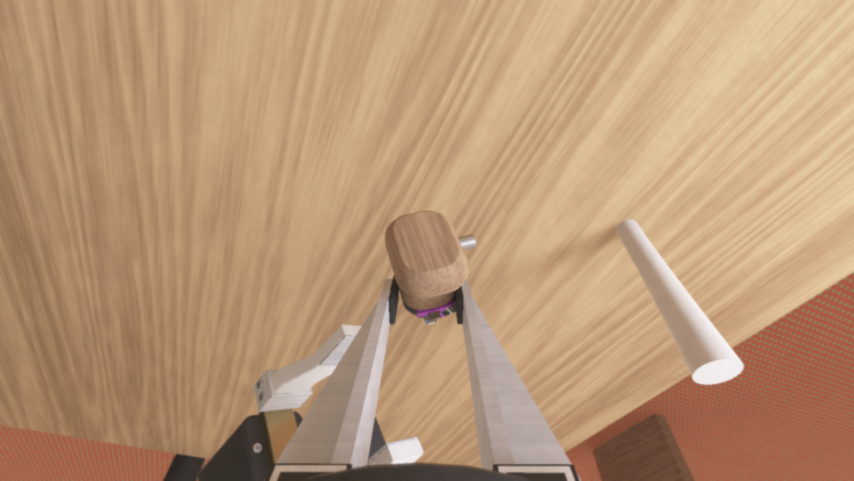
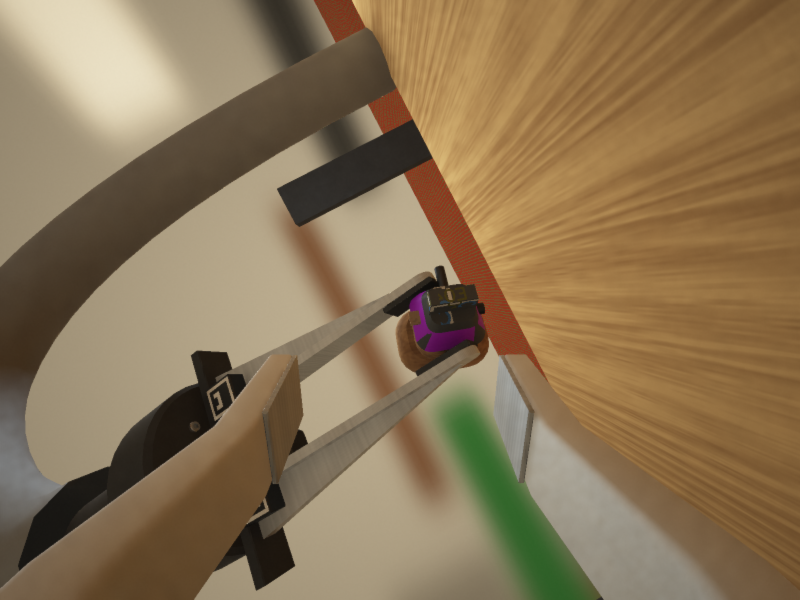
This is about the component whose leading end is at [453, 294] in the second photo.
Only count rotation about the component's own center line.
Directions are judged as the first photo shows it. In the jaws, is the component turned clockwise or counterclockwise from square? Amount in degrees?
Counterclockwise, 17°
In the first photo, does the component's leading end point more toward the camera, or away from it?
Away
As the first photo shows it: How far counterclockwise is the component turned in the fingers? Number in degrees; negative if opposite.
17
